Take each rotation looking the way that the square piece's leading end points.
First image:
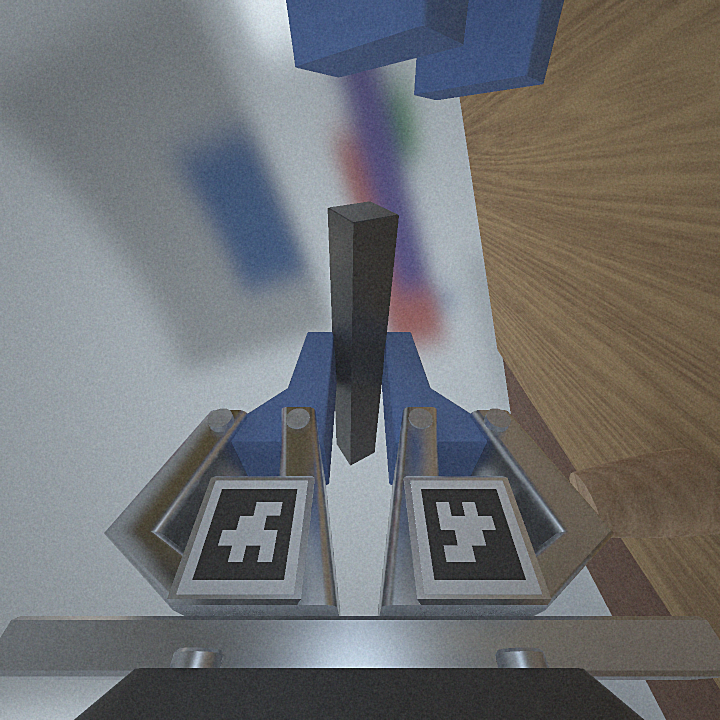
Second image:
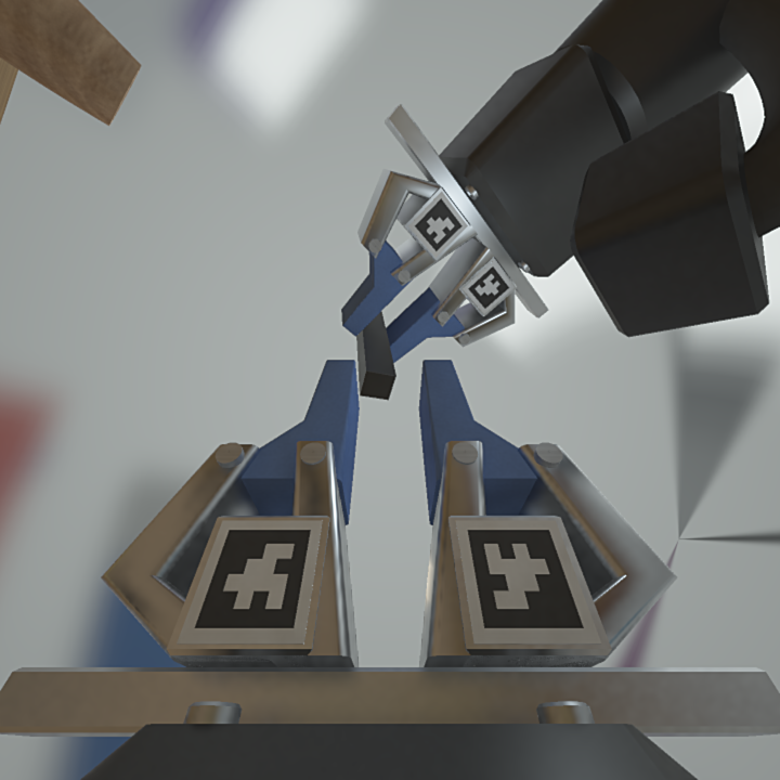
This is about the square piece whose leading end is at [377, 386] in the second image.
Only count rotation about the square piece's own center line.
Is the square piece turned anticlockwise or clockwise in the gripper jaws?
clockwise
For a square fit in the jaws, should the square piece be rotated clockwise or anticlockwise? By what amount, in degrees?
anticlockwise, 31 deg
